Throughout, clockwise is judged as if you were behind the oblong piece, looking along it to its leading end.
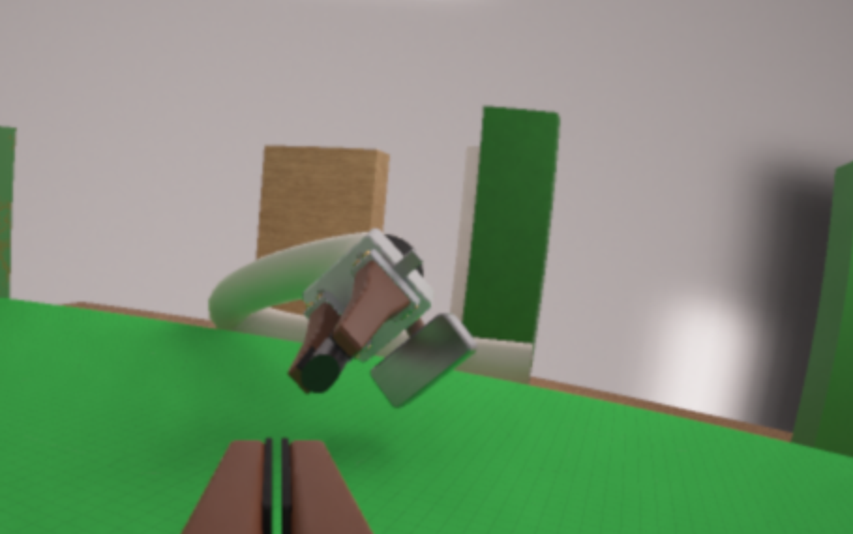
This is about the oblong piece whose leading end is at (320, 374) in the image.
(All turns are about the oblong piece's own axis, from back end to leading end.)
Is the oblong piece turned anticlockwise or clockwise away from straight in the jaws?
Clockwise
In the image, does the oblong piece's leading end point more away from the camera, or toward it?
Toward
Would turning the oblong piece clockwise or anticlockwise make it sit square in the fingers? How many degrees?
Anticlockwise, 7.9°
